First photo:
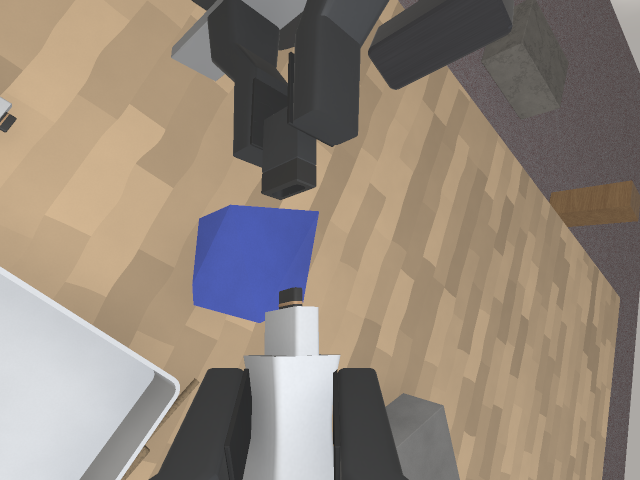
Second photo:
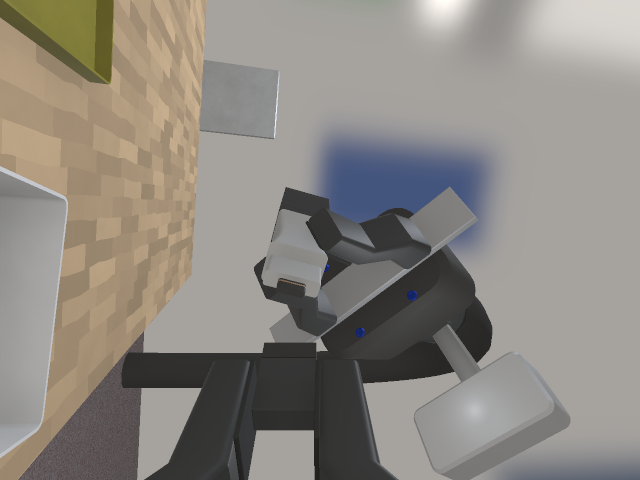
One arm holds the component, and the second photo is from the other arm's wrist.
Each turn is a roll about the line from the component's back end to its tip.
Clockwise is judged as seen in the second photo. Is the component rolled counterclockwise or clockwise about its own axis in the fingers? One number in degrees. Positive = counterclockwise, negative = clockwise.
31.1

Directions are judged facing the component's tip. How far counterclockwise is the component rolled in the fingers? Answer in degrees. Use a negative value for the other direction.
31.1
